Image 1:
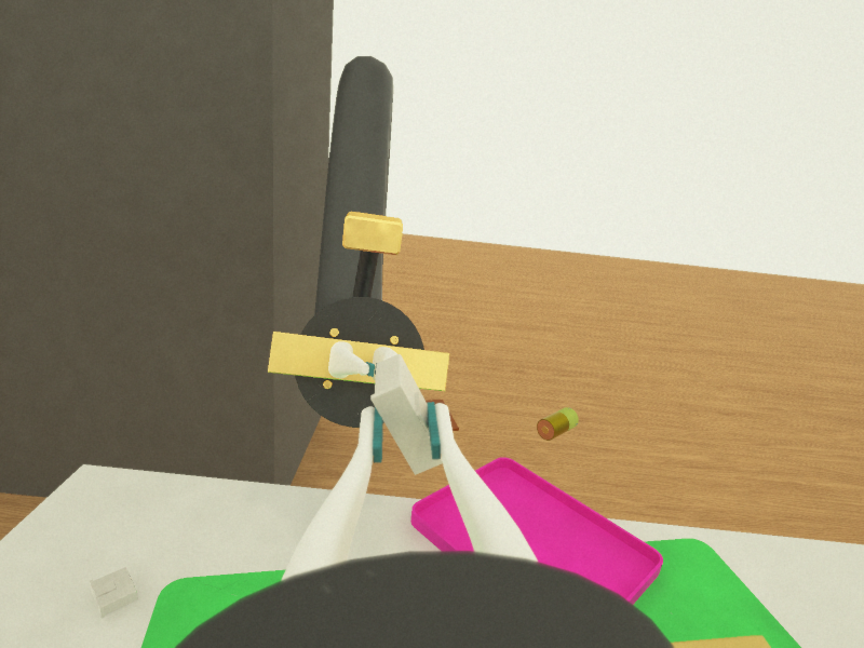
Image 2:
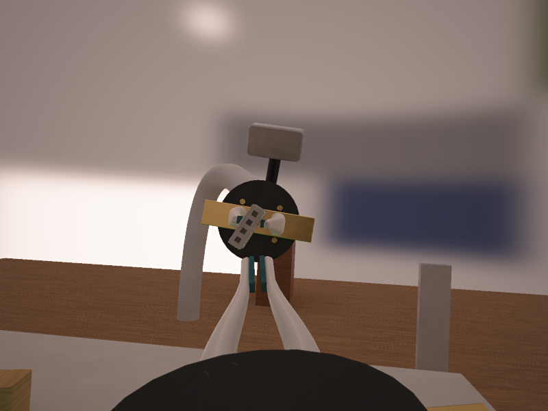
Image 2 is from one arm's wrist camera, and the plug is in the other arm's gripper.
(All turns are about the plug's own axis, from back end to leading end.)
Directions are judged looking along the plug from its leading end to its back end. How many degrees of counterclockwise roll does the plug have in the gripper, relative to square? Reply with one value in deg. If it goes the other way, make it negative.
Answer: -23
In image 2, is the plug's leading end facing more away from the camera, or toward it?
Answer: Toward
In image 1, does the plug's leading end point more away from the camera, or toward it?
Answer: Away
